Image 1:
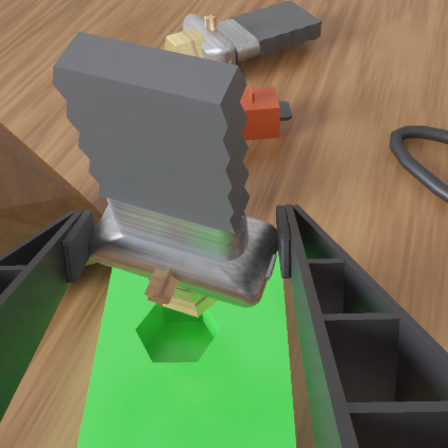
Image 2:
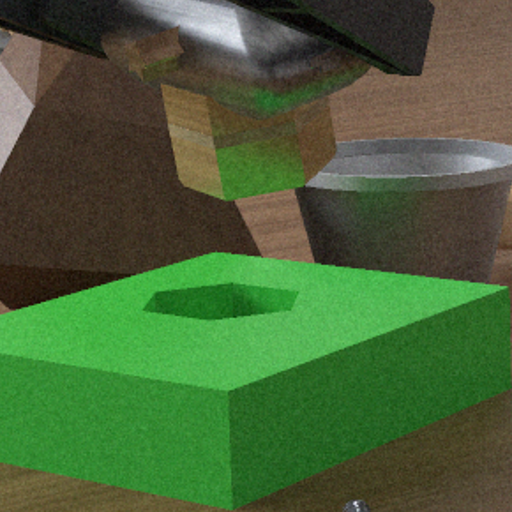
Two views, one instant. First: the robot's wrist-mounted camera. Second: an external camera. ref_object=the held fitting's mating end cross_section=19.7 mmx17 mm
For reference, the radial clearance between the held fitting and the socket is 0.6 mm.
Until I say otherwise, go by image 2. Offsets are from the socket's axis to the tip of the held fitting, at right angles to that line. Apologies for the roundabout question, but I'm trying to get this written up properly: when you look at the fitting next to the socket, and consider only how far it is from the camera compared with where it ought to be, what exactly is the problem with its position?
It's too close to the camera

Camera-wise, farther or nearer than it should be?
Nearer

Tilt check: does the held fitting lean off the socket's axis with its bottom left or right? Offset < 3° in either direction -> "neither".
Right

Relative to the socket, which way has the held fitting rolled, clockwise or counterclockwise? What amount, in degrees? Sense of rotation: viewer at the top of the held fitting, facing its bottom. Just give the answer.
19° clockwise

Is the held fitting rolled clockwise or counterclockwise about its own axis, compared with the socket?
Clockwise

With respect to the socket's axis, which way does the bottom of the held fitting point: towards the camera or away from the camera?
Away

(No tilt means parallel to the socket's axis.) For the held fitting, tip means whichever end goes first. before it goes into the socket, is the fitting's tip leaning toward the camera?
no

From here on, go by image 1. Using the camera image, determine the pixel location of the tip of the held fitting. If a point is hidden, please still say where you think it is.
(191, 278)

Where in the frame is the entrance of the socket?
(177, 328)

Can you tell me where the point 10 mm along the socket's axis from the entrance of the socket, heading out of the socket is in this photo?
(173, 304)

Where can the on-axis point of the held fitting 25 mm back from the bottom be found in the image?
(179, 223)

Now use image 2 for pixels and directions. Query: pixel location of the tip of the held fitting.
(259, 171)

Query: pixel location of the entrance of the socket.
(221, 301)

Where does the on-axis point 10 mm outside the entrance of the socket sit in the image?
(218, 221)

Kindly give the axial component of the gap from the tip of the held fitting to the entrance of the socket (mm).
16

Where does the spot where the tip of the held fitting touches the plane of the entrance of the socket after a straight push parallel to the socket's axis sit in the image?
(263, 301)

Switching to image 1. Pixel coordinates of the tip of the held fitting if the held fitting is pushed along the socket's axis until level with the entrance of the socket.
(196, 319)

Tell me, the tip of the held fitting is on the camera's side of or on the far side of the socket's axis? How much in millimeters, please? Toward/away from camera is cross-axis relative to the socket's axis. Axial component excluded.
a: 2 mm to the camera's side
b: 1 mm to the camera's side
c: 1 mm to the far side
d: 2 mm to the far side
d

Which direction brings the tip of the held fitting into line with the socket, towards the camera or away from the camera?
Towards

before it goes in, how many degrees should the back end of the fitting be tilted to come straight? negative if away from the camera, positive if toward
-13°

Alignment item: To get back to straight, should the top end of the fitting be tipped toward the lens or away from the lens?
The top end should be tipped 13° away from the lens.
